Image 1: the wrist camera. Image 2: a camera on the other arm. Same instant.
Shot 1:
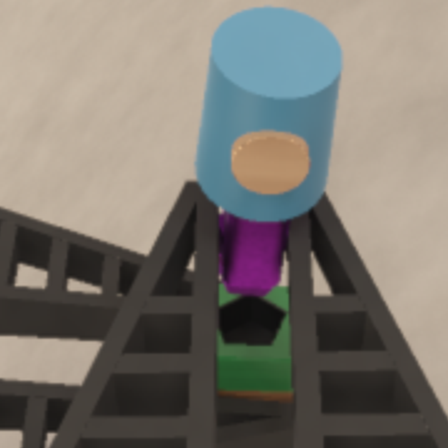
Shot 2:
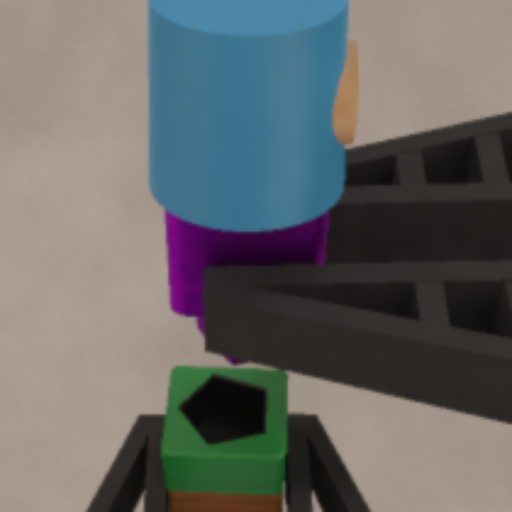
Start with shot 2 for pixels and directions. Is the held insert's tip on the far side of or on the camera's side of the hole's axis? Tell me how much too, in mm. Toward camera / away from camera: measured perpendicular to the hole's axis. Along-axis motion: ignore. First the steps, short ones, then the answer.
Shot 2: tip at [245, 341], hole at [226, 409]
Shot 1: tip at [246, 276], hole at [249, 319]
Let g be the gap along the axis, d the offset away from shot 2's camera, and s the offset to the right in shot 2
s ≈ 2.2 mm
In shot 2 it looks 7.5 mm out along the axis: 0.64 g + 0.77 d - 0.01 s = 7.5
In shot 1 it looks -0.3 mm across the axis (right is positive): 1.0 d = -0.3
Solving: g = 12.1 mm, d = -0.3 mm
Answer: camera's side, 0.3 mm
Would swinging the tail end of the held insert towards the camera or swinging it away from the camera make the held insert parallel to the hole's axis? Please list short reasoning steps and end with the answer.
If it were straight, the held insert would be seen about 43° from end-on
It's seen about 49° from end-on
Its tail end leans 49 - 43 = 6° away from the camera, so its tip points towards the camera
Answer: towards
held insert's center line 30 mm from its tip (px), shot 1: [269, 107]
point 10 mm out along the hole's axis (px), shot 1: [248, 274]
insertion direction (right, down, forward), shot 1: [0.01, 0.66, 0.75]
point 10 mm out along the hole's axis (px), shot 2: [225, 352]
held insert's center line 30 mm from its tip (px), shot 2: [247, 86]
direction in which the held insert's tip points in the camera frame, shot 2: [-0.01, 0.64, 0.77]
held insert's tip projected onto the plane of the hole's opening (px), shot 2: [244, 410]
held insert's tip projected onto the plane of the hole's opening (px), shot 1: [247, 331]
